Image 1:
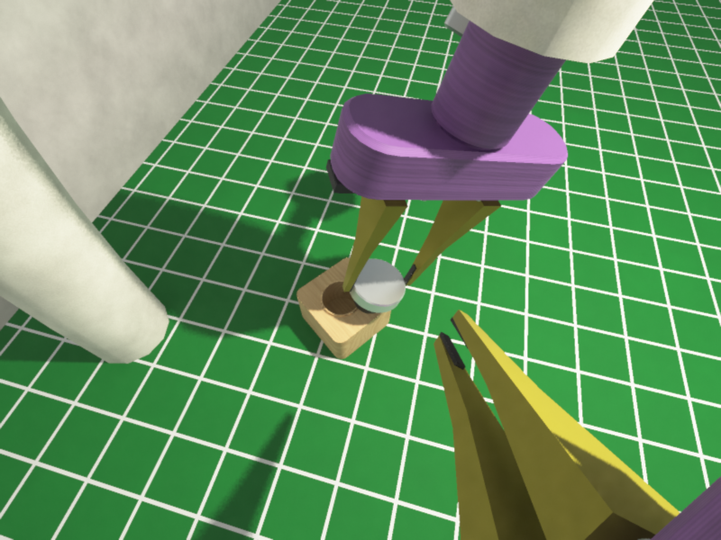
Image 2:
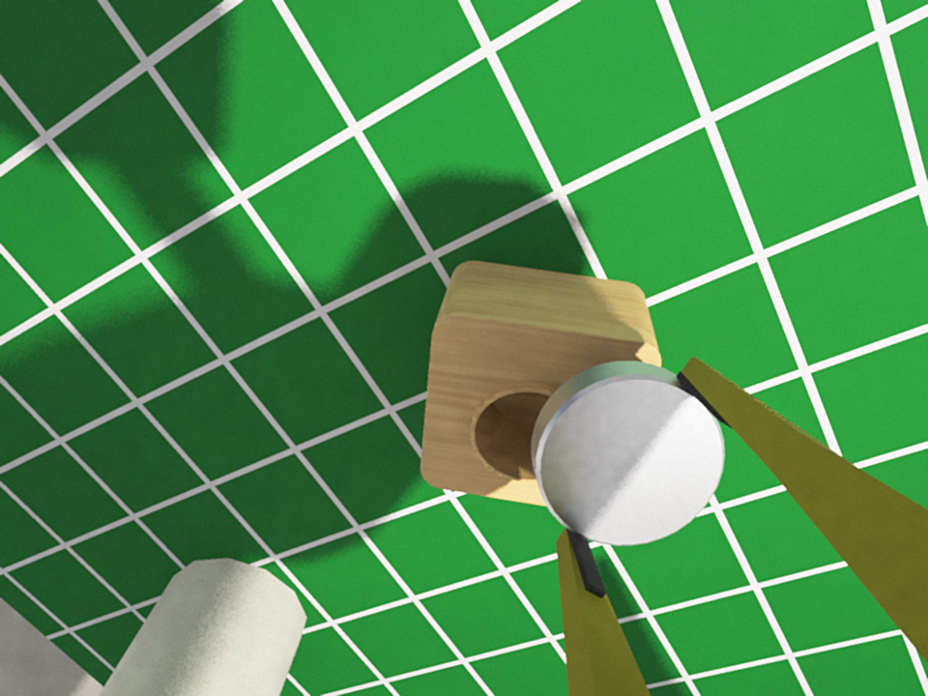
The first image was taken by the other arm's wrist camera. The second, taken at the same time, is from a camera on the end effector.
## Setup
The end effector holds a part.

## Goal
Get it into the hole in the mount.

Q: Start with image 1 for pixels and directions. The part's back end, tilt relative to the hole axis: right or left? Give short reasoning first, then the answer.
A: Leading end at x=367, y=301
30 mm back along its center line: x=378, y=281
If it were straight, that would be at x=369, y=283
The difference has a component of 9.7 px right
At about 1.28 px/mm, that's 9.7 / 1.28 = 7.6 mm
Its back end leans asin(7.6 / 30) = 15° that way, so its leading end points left
Final answer: right

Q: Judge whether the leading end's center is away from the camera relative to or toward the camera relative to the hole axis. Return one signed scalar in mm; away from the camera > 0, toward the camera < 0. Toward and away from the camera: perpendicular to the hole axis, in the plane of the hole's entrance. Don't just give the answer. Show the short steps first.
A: Image 1: leading end at x=367, y=301, hole at x=340, y=297
Image 2: leading end at x=602, y=413, hole at x=528, y=437
Let g be the gap along the axis, d the offset away from image 1's camera, and s the offset to the right in image 1
s ≈ 23.1 mm
In image 1 it looks -4.6 mm out along the axis: 0.47 g + 0.88 d - 0.07 s = -4.6
In image 2 it looks -8.2 mm out along the axis: 0.6 g - 0.56 d - 0.57 s = -8.2
Solving: g = 3.4 mm, d = -5.2 mm
Final answer: -5.2

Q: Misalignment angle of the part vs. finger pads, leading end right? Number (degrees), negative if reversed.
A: 0

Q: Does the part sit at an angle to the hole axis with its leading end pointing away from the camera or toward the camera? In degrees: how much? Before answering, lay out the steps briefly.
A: Leading end at x=367, y=301
30 mm back along its center line: x=378, y=281
If it were straight, that would be at x=369, y=283
The difference has a component of 1.9 px away from the camera
At about 1.1 px/mm, that's 1.9 / 1.1 = 1.7 mm
Its back end leans asin(1.7 / 30) = 3° that way, so its leading end points toward the camera
Final answer: toward, 3°
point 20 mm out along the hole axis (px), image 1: x=340, y=286
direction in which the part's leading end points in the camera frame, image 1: [-0.26, 0.57, 0.78]
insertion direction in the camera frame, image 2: [0.12, -0.49, 0.86]
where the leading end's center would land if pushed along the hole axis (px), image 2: x=601, y=407
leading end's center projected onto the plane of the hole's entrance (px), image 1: x=367, y=302
